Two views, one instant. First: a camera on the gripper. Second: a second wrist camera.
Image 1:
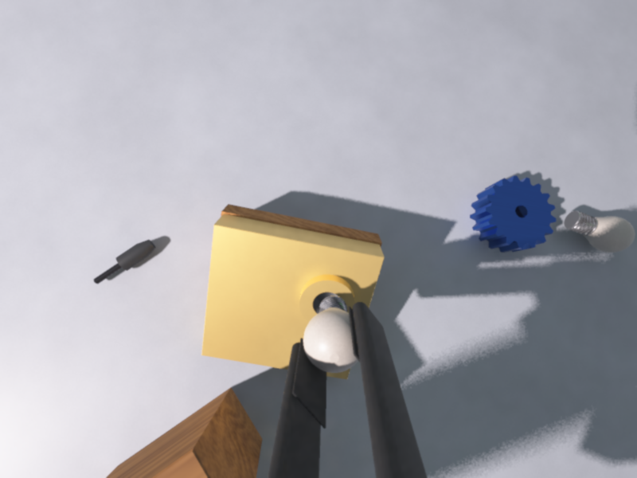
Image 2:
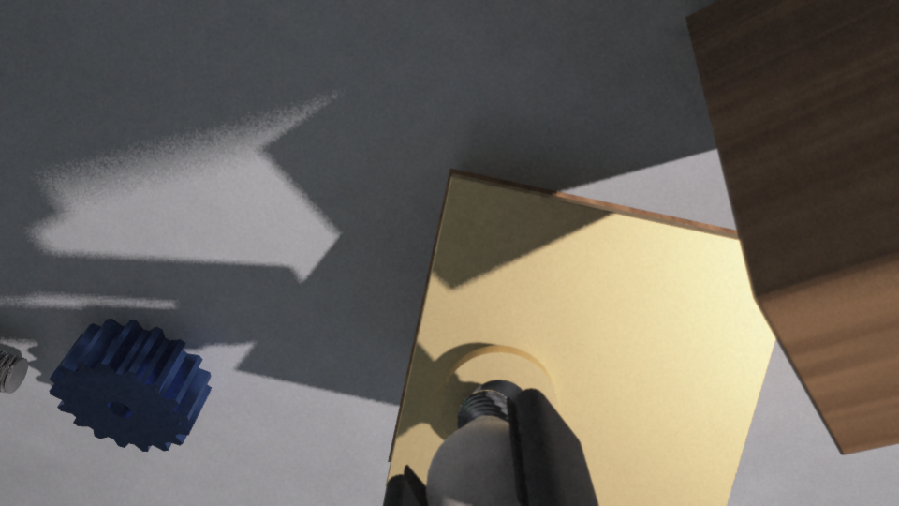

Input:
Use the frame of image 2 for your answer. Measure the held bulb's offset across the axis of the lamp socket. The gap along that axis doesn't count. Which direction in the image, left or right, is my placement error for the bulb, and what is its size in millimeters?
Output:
Left, 3.1 mm
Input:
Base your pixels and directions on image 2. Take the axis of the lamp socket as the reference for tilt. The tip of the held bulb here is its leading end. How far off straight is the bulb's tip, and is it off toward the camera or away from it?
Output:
7°, toward the camera
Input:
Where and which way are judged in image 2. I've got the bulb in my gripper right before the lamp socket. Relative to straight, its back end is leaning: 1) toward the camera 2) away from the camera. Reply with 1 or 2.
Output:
2
